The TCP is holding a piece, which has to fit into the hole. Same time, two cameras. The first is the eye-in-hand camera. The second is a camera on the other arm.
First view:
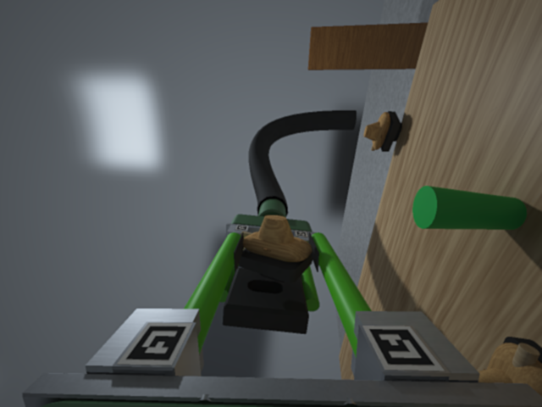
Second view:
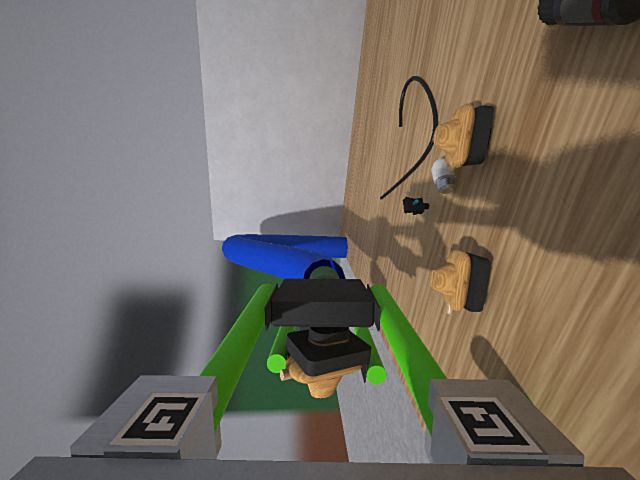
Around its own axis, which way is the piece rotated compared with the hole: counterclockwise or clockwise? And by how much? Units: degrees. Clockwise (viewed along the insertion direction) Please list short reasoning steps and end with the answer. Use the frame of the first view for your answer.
Across its tip, its midline runs from (261, 269) to (291, 279)
Matched to the hole, that would run from (258, 274) to (293, 274)
So it's rolled about 30° clockwise
Answer: clockwise, 30 degrees
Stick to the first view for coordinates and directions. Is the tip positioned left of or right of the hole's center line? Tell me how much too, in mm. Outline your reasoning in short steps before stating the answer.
Tip at (275, 274), hole at (265, 286)
Gap along the axis ≈ 11.3 mm
Pushed straight in, it lands at (274, 286)
Its miss has a component of 8.9 px right
Scale that way ≈ 1.21 px/mm
Offset = 8.9 / 1.21 = 7.4 mm
Answer: right, 7.4 mm
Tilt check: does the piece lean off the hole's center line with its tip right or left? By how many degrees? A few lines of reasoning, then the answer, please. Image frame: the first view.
Tip at (275, 274)
30 mm back along its center line: (275, 239)
If it were straight, that would be at (279, 239)
The difference has a component of 4.0 px left
At about 1.27 px/mm, that's 4.0 / 1.27 = 3.1 mm
Its rear end leans asin(3.1 / 30) = 6° that way, so its tip points right
Answer: right, 6 degrees
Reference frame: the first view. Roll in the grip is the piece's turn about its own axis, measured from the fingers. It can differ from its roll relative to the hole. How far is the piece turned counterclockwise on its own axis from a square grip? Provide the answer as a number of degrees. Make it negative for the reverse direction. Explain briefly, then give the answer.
Across its tip, its midline runs from (261, 269) to (291, 279)
Square in the fingers, that would run from (258, 274) to (293, 274)
So it's rolled about 30° clockwise
Answer: -30
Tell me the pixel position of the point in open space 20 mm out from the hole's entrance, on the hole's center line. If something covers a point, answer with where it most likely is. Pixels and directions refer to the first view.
(267, 263)
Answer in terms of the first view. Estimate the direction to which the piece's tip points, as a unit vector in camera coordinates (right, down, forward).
[0.01, 0.98, 0.21]
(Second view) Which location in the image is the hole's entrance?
(319, 311)
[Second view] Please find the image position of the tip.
(330, 327)
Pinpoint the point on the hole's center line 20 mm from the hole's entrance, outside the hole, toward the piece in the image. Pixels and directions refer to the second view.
(319, 339)
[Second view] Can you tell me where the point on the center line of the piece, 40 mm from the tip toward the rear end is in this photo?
(323, 381)
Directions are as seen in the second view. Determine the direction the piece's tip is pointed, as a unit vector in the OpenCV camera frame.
[0.11, -0.99, -0.10]
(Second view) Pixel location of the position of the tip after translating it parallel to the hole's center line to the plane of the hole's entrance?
(330, 311)
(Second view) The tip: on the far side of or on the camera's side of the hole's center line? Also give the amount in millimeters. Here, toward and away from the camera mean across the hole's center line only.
camera's side, 0.6 mm
